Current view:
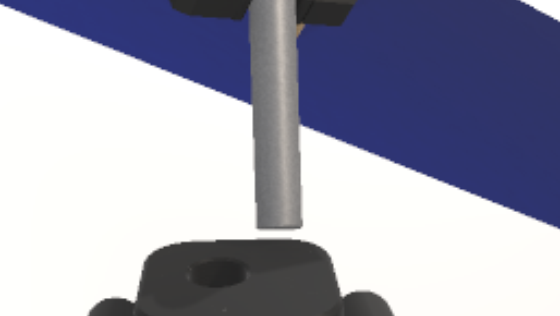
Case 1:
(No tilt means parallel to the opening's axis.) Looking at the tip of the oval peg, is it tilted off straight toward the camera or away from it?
Toward
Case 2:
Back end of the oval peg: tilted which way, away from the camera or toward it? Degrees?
Away from the camera, 20°
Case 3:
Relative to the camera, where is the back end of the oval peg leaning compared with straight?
Away from the camera
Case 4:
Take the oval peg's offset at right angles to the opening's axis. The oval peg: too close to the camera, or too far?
Too far
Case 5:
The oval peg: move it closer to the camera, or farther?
Closer
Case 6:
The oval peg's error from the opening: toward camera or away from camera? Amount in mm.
Away from camera, 10.9 mm.
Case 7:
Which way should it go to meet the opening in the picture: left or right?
Left
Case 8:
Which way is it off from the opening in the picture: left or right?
Right
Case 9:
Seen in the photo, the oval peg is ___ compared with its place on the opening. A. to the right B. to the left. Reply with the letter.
A
